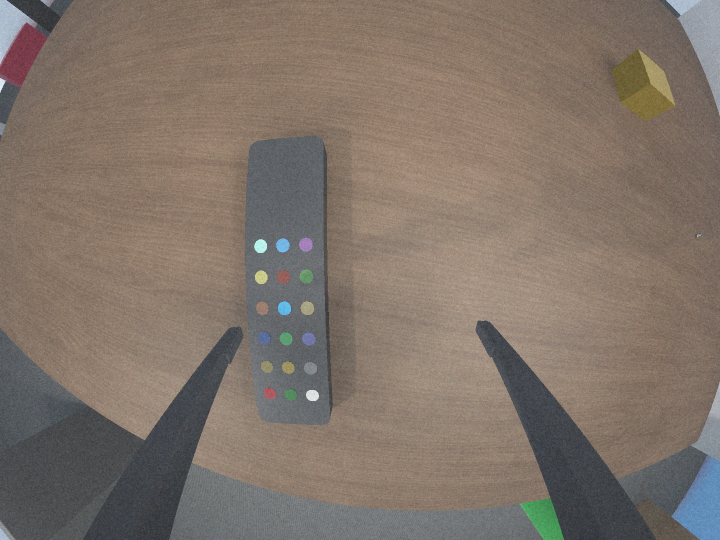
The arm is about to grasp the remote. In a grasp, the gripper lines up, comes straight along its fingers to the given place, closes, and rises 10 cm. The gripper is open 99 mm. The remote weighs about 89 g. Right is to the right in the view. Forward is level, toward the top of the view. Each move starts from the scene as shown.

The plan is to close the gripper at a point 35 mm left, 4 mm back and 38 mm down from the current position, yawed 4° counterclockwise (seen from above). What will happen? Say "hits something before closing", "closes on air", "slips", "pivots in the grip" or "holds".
holds

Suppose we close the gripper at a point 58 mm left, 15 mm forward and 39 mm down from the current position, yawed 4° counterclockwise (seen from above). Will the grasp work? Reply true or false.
true

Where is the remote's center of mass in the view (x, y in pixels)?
(287, 283)
